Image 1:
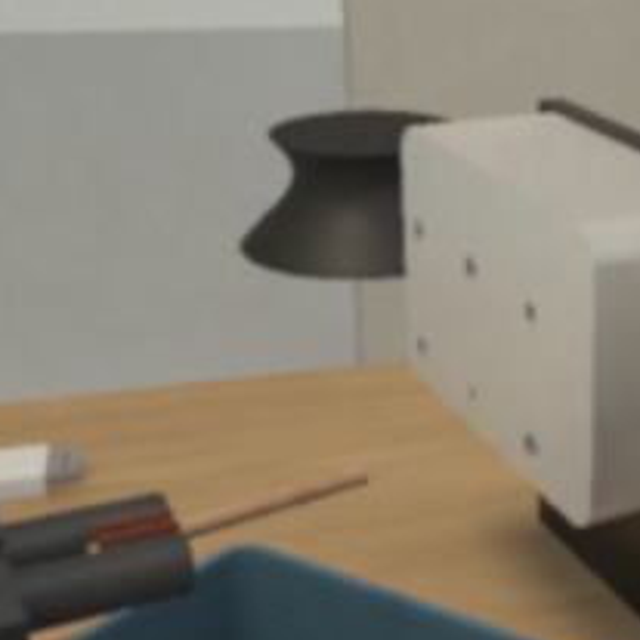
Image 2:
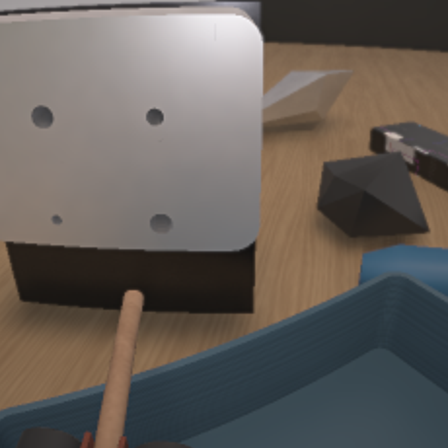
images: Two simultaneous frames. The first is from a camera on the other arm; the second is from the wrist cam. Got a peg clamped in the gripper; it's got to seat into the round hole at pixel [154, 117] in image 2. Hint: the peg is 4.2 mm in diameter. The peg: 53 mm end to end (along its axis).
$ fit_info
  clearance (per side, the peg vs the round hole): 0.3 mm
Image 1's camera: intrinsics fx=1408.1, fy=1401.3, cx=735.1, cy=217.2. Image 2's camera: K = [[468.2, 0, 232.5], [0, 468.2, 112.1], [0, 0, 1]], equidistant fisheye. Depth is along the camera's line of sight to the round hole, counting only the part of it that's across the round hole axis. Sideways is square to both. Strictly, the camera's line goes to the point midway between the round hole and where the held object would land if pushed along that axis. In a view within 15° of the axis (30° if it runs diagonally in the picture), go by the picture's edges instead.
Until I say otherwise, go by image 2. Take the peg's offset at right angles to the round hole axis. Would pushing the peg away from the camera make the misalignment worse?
Yes

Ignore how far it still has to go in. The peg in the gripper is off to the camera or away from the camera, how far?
Away from the camera, 27.3 mm.

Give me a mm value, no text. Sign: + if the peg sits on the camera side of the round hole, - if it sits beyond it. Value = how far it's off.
-27.3

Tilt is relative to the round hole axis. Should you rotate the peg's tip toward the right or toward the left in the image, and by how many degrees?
Toward the right, 3°

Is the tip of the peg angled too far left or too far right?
Too far left

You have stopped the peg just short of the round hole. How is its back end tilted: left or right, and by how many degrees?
Right, 3°

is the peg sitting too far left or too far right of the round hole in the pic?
too far right

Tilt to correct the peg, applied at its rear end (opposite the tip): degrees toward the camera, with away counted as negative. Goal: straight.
2°

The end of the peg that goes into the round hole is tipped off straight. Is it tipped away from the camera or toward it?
toward
